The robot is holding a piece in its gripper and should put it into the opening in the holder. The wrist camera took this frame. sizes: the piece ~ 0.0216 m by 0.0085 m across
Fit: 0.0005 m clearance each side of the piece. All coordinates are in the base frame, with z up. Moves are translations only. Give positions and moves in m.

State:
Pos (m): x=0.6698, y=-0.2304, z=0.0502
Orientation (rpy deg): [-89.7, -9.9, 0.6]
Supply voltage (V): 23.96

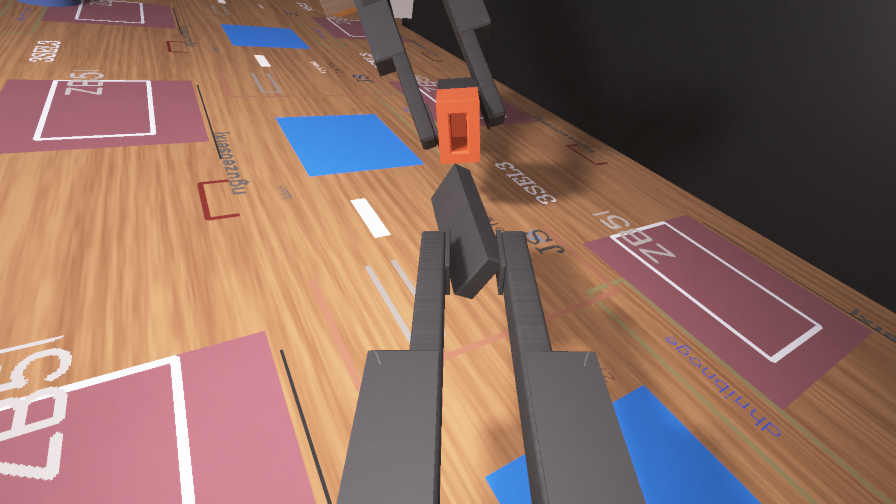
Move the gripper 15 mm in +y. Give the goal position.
x=0.6698, y=-0.2154, z=0.0502
